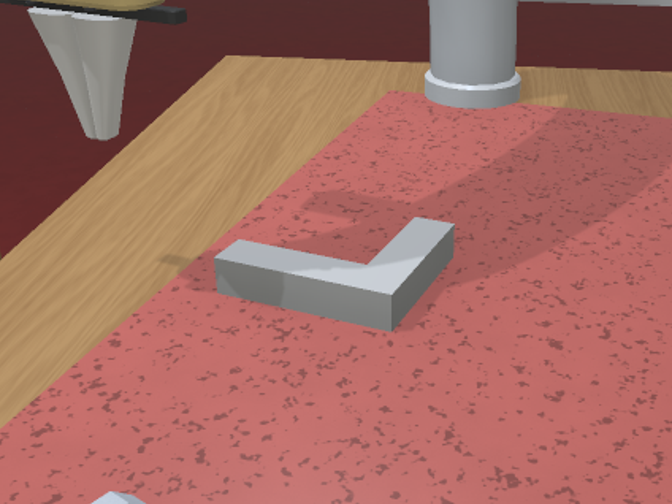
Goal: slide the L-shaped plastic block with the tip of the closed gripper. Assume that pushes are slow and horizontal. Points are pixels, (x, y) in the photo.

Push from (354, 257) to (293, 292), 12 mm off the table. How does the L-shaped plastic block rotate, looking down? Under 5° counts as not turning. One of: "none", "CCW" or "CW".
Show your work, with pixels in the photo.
In the photo, it goes mostly left.
The center of mass is at (353, 274).
The push's line passes above the center of mass.
Pushing left, above the center of mass, turns it counterclockwise.
Answer: CCW
